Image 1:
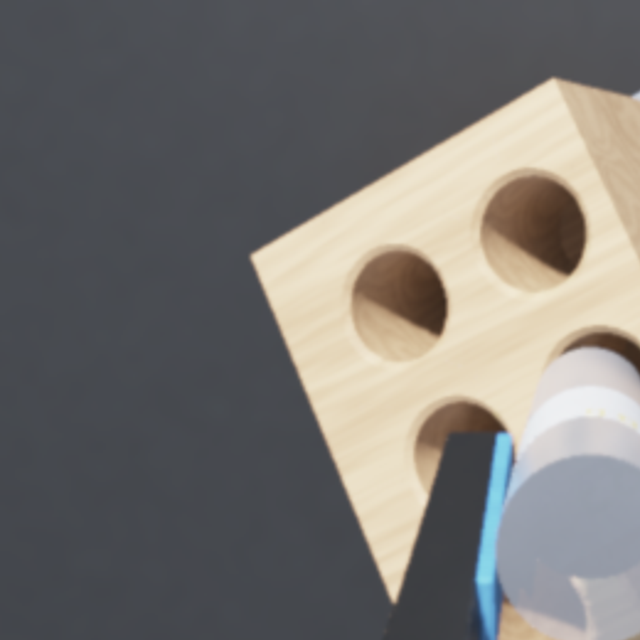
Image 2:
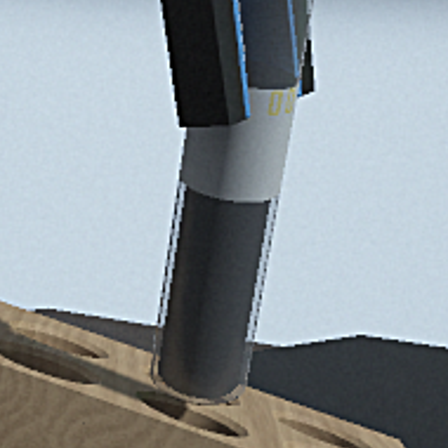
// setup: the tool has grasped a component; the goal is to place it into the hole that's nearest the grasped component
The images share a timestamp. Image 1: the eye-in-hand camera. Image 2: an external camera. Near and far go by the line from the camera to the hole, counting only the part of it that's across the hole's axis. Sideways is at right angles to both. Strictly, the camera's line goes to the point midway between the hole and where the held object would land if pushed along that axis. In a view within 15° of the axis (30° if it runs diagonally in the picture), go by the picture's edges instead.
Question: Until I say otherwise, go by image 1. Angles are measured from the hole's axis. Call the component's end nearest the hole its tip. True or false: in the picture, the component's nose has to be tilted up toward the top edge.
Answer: False
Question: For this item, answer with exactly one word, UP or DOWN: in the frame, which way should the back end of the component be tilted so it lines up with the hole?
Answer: UP
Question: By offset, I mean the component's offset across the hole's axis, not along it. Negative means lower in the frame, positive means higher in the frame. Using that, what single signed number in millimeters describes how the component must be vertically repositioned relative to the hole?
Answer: +1.1 mm
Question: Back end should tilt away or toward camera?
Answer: away
